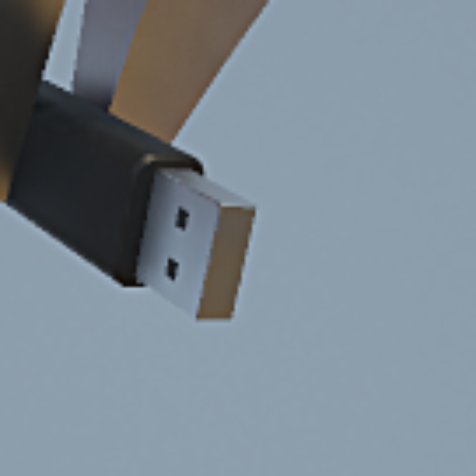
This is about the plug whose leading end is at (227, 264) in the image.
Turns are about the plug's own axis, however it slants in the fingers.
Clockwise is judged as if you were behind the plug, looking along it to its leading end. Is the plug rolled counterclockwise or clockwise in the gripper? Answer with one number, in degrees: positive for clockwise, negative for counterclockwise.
3.8

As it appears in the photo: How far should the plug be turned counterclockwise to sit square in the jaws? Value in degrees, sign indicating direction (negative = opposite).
-3.8
